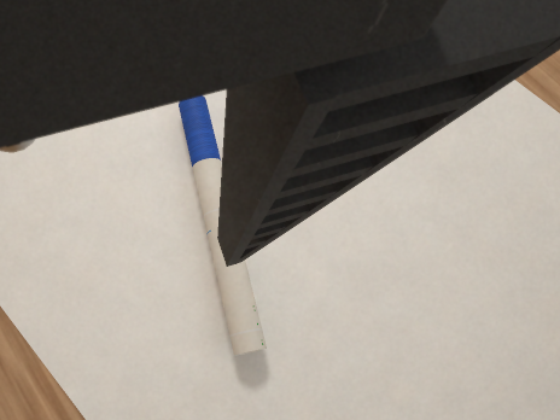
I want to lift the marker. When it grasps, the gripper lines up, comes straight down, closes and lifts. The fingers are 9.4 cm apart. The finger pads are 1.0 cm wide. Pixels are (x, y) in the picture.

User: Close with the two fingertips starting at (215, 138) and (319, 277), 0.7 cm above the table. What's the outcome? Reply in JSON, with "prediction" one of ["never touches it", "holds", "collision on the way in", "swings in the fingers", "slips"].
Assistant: {"prediction": "collision on the way in"}
